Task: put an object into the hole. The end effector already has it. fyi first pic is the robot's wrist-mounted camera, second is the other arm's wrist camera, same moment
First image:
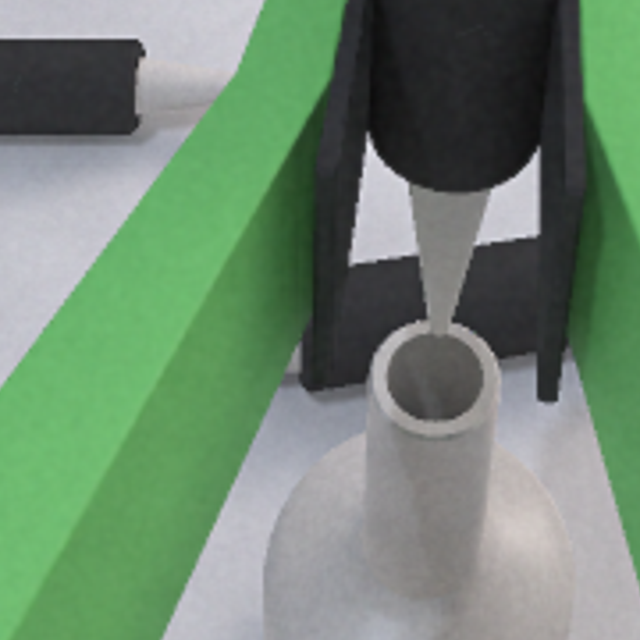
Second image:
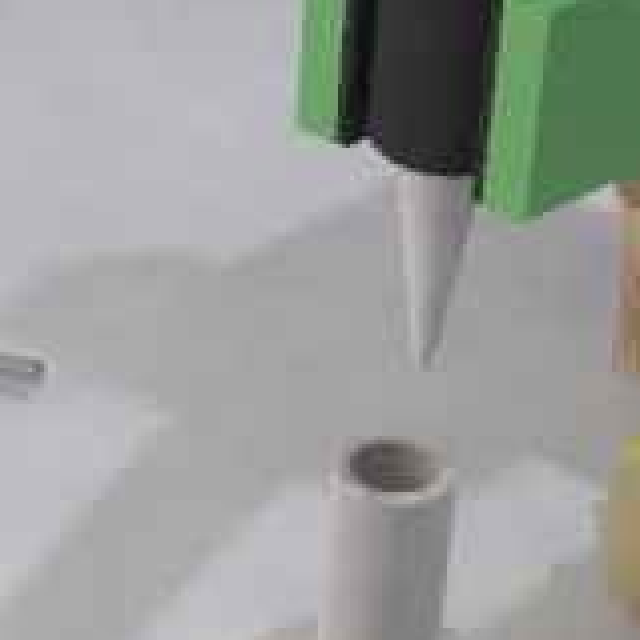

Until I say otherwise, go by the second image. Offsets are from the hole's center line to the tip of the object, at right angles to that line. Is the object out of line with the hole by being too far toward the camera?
No
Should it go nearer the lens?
Yes
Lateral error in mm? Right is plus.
2 mm
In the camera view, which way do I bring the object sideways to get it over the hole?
To the left
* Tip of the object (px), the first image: (439, 326)
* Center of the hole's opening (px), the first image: (435, 376)
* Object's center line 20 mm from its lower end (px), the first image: (450, 184)
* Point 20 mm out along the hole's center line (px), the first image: (444, 245)
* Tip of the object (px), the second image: (422, 364)
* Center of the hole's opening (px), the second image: (395, 466)
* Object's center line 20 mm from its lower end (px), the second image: (438, 204)
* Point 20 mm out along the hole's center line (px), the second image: (410, 312)
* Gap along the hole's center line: 12 mm
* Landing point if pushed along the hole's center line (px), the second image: (413, 455)
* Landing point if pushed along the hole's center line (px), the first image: (433, 404)
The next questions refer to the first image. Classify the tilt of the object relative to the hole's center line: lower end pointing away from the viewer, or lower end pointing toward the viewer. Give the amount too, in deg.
0°
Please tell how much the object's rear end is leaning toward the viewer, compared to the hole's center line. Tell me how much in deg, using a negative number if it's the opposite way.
0
